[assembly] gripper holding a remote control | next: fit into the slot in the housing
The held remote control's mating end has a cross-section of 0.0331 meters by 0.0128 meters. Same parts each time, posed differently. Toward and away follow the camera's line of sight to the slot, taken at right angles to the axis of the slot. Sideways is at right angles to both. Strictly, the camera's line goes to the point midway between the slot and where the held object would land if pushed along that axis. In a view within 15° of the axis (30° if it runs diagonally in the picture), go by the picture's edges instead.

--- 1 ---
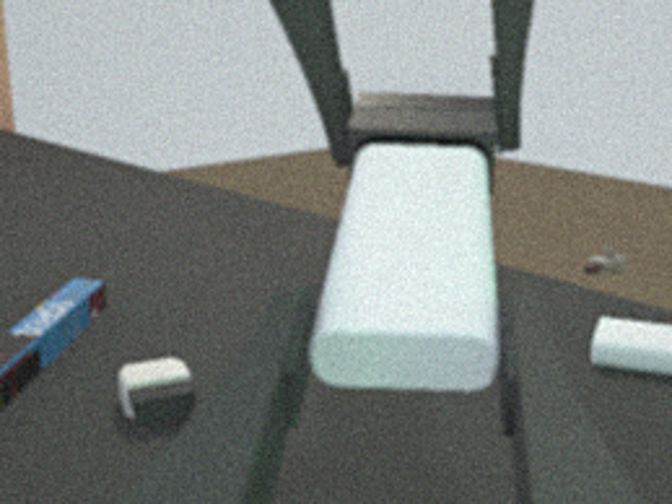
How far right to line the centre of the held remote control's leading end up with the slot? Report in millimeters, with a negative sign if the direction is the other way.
0
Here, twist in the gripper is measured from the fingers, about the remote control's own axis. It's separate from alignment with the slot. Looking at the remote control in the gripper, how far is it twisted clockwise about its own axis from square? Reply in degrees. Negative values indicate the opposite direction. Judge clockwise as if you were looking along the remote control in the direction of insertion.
0
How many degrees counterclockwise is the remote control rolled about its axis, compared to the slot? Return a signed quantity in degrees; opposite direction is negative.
0
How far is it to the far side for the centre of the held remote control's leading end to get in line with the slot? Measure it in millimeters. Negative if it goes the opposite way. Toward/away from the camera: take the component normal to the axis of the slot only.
0
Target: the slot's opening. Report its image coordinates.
(422, 161)
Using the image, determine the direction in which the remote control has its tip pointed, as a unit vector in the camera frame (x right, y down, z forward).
[0.01, -0.47, 0.88]

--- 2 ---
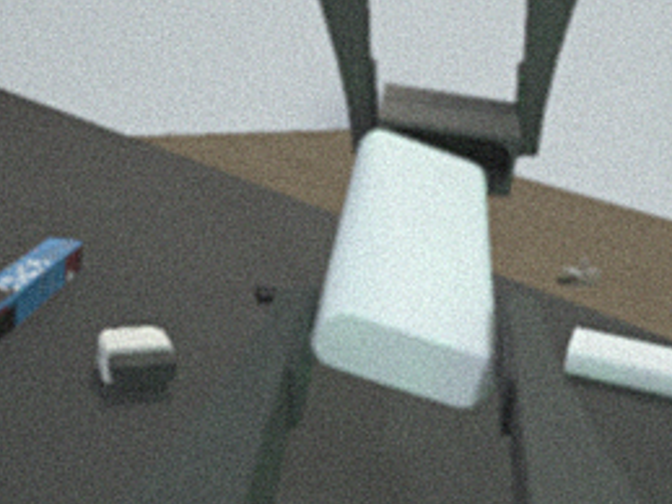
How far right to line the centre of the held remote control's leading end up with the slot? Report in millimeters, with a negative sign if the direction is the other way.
6
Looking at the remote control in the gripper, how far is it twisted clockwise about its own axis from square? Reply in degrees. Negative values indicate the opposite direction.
20
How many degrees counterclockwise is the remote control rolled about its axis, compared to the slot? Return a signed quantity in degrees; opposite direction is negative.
-13
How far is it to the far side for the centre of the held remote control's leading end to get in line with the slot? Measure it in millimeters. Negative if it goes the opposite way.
1
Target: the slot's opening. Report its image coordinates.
(444, 158)
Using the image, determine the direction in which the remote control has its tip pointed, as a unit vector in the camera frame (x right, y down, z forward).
[0.01, -0.47, 0.88]

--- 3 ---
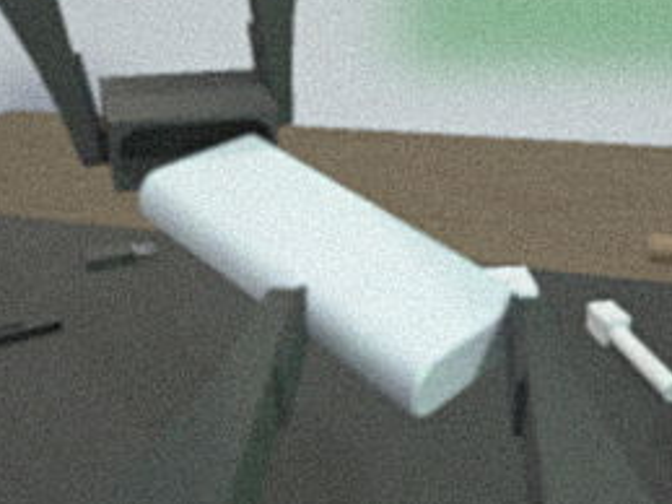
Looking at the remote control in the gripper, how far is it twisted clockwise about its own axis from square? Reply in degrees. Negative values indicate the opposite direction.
4
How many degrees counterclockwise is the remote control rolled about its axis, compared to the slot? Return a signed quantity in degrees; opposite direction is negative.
3
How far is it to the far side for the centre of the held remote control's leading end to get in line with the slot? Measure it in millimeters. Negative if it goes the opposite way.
-3
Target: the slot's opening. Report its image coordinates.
(198, 150)
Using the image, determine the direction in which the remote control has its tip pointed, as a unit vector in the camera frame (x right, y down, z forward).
[-0.74, -0.42, 0.52]

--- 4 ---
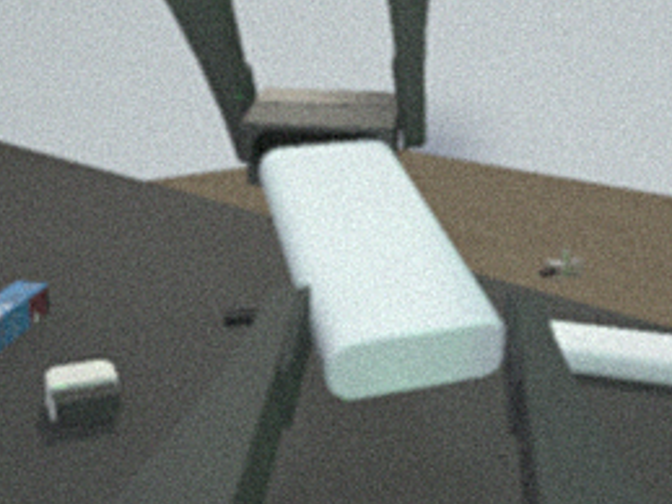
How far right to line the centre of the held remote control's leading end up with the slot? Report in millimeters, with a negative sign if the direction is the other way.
-3
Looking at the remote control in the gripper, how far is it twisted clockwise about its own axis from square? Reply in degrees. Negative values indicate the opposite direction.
0
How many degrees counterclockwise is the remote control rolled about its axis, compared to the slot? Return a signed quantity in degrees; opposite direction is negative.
0
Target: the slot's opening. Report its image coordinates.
(319, 157)
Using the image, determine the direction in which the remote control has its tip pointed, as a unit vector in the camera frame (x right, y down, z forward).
[-0.31, -0.47, 0.83]

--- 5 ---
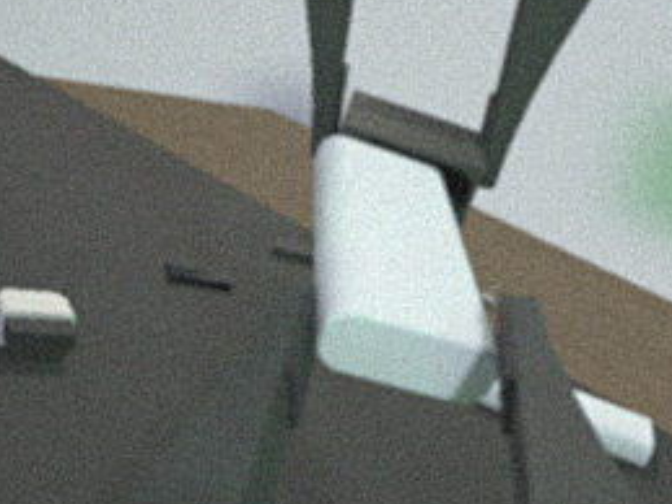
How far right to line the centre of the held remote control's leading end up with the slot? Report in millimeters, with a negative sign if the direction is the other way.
7
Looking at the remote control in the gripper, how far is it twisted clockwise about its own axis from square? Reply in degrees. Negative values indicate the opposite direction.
22
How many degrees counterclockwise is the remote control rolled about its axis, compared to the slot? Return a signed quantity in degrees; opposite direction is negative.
-4
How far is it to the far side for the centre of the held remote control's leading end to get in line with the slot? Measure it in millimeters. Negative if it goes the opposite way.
2
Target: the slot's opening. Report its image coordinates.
(405, 177)
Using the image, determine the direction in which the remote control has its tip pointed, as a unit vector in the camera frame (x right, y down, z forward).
[-0.13, -0.46, 0.88]

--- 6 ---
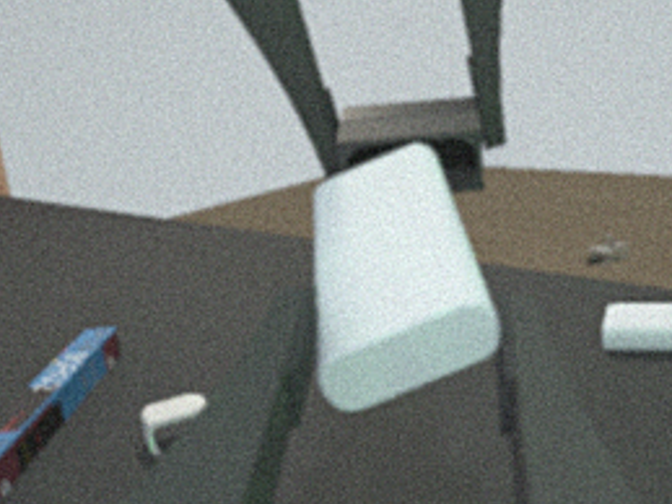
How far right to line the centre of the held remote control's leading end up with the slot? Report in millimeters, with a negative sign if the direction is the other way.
9
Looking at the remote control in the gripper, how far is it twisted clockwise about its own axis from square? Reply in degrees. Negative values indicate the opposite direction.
-23
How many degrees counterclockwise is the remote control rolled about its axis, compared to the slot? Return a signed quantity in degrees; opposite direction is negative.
17
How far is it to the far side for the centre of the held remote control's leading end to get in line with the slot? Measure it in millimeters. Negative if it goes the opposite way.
-1
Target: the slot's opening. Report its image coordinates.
(412, 166)
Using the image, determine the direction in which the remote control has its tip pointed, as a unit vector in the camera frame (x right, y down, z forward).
[-0.14, -0.42, 0.90]
